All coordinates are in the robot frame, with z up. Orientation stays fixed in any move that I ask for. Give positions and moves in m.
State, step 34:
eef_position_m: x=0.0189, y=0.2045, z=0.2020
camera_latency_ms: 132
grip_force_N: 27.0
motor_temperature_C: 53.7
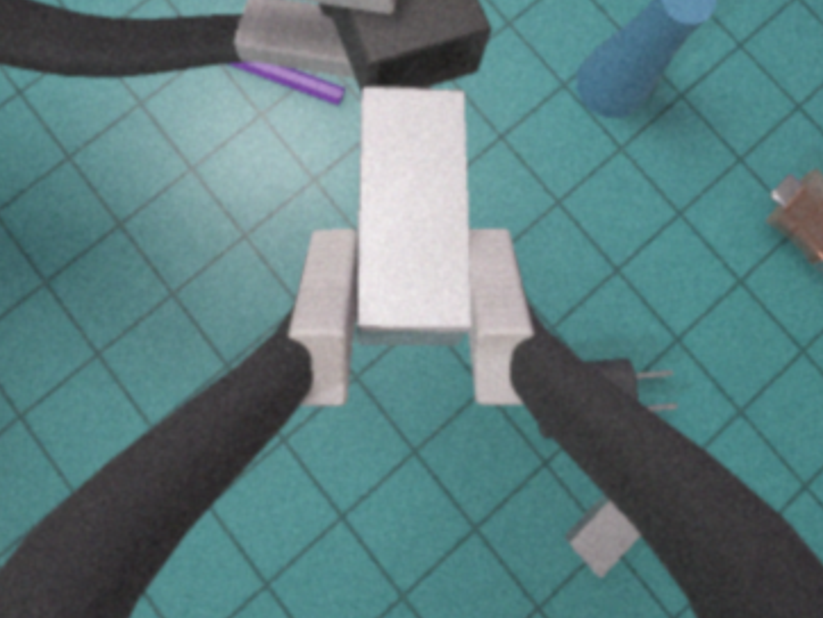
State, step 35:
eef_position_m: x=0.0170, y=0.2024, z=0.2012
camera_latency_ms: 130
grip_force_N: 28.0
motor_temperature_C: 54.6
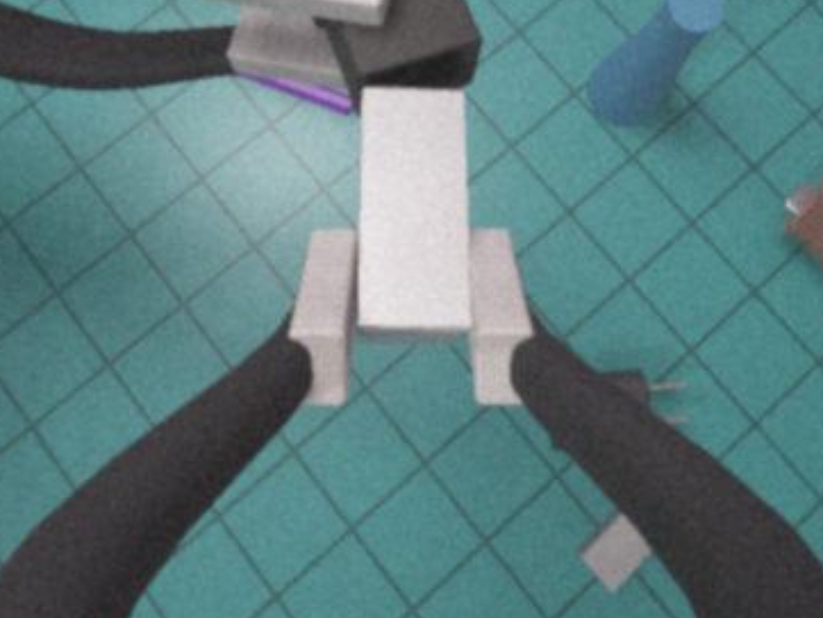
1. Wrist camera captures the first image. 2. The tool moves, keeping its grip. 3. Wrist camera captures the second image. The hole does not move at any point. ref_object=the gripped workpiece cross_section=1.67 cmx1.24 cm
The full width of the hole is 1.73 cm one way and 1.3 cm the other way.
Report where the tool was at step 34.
x=0.0189, y=0.2045, z=0.2020
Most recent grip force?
28.0 N
